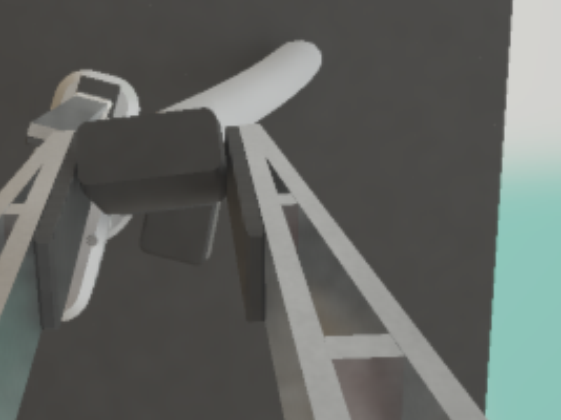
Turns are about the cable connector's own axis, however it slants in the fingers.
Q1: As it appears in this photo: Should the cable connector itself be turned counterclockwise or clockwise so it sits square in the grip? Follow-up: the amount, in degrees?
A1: clockwise, 4°

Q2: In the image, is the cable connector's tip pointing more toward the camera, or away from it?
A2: away

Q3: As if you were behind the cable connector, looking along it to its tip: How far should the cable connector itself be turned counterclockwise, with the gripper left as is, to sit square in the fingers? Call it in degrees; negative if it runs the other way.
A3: -4

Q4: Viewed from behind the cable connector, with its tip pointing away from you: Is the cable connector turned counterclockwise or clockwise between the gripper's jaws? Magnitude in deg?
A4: counterclockwise, 4°

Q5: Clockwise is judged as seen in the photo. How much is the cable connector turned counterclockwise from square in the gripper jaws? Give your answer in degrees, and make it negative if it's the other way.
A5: 4
